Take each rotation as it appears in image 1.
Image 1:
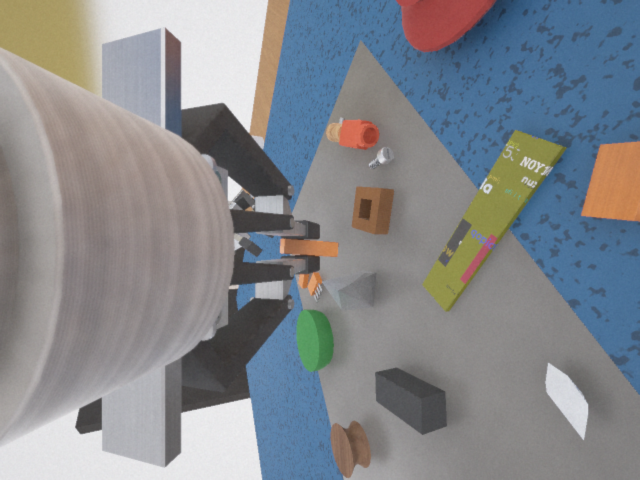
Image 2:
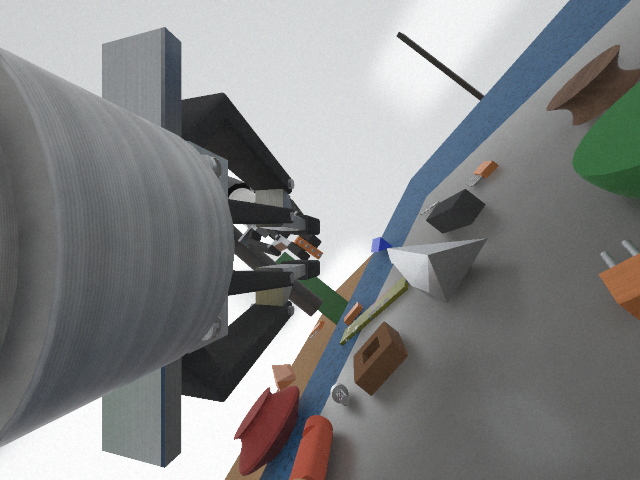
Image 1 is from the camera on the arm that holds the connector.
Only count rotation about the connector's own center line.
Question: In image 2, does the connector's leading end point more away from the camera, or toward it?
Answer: toward
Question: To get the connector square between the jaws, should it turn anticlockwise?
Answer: yes
